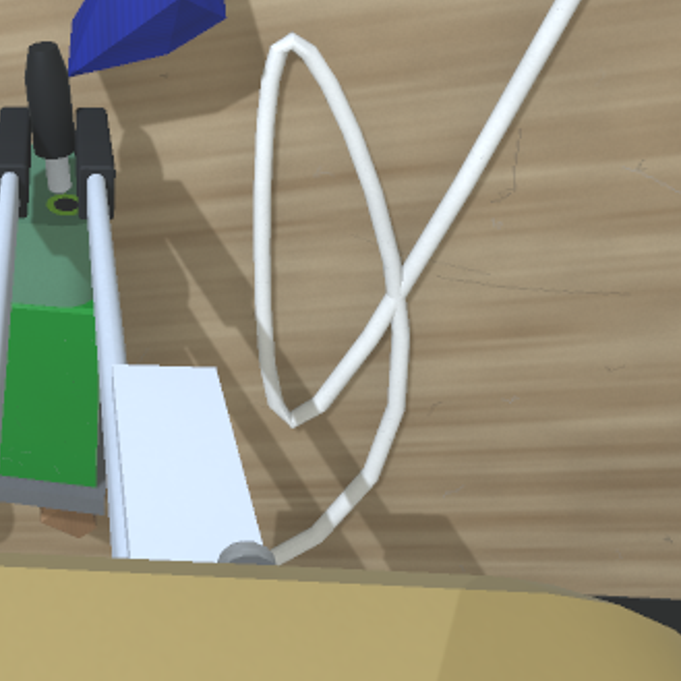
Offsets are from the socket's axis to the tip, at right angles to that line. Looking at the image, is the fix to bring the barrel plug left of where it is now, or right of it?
The fix is to bring it right.
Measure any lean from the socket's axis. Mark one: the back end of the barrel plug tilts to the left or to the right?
left
